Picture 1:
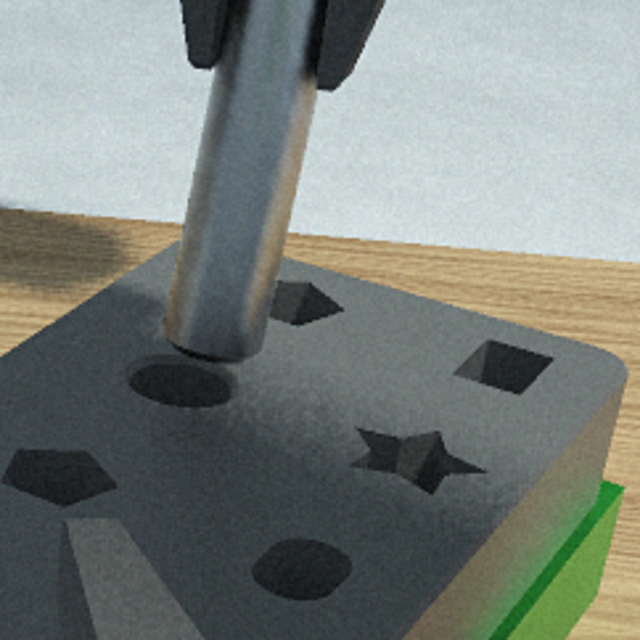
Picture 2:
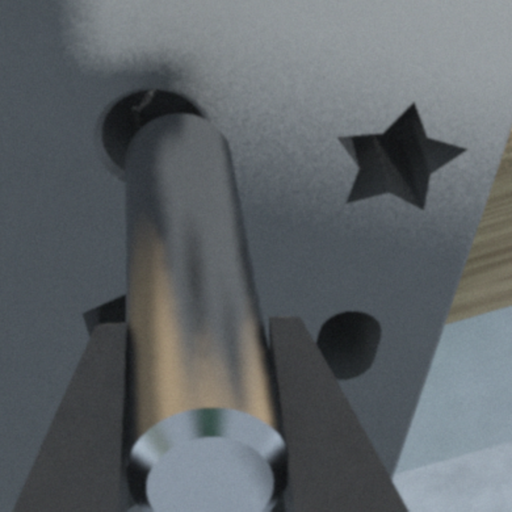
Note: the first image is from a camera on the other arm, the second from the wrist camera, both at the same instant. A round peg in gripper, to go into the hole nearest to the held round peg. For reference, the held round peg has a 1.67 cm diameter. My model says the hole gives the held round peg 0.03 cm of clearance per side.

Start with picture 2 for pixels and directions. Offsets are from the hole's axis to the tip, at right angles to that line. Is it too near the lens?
Yes
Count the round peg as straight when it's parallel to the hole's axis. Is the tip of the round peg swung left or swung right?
It's swung left.
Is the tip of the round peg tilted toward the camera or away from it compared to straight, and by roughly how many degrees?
Away from the camera, 7°
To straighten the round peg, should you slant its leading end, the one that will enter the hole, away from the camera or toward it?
toward
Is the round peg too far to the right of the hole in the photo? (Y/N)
Y
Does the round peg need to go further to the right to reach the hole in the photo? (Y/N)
N
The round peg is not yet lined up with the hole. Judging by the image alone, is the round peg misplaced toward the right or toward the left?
Toward the right
